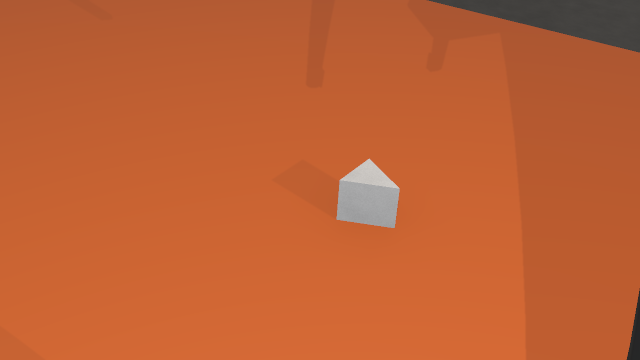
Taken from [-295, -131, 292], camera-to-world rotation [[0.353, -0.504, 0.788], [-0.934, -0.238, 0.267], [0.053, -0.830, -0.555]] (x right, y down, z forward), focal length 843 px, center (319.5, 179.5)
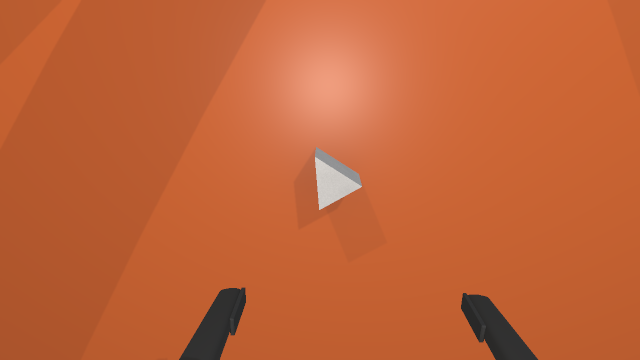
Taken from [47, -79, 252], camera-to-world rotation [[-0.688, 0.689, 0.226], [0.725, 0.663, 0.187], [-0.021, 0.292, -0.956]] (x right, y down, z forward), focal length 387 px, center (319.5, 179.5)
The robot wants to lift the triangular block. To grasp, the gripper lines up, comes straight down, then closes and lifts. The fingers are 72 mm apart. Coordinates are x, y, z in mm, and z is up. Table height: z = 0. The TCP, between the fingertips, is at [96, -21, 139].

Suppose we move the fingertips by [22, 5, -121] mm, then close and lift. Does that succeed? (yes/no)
no

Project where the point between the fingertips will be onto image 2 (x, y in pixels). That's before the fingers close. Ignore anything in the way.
[323, 214]

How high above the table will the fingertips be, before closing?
18 mm
